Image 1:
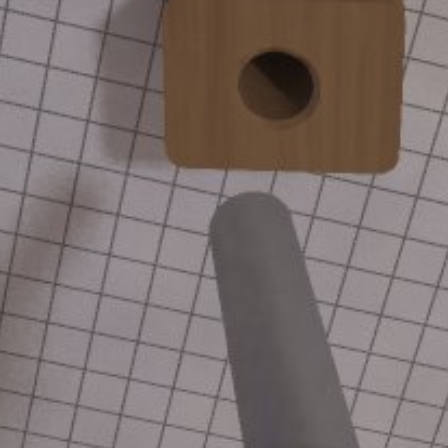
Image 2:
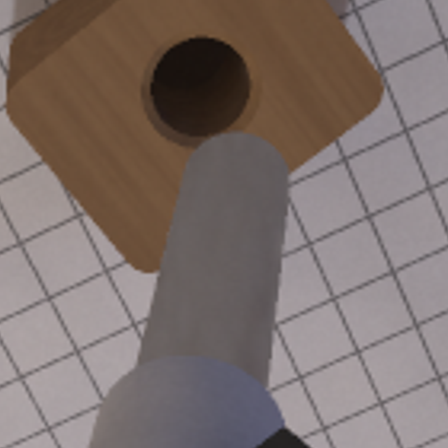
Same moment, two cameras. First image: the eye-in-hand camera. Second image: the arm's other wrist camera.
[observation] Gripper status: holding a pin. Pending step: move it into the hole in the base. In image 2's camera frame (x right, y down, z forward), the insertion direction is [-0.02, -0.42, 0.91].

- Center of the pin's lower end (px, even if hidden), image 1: [249, 222]
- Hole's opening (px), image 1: [275, 89]
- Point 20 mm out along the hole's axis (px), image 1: [265, 142]
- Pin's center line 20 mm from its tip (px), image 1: [269, 308]
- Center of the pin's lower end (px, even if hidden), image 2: [237, 176]
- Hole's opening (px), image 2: [201, 89]
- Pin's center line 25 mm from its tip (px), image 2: [219, 279]
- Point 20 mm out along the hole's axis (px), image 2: [216, 126]
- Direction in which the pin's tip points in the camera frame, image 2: [0.15, -0.53, 0.83]
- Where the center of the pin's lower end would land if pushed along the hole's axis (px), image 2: [201, 88]
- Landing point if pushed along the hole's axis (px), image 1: [274, 90]

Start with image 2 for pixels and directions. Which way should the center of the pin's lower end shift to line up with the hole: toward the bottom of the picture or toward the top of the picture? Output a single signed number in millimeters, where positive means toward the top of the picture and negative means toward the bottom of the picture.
-0.2

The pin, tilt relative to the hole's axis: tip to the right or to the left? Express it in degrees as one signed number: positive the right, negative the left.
10

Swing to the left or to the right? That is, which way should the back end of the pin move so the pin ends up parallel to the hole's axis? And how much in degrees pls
10° right

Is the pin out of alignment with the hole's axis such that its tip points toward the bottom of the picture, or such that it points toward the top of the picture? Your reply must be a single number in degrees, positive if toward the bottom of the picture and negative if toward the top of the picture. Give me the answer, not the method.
-8

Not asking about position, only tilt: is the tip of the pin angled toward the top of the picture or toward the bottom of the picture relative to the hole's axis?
Up
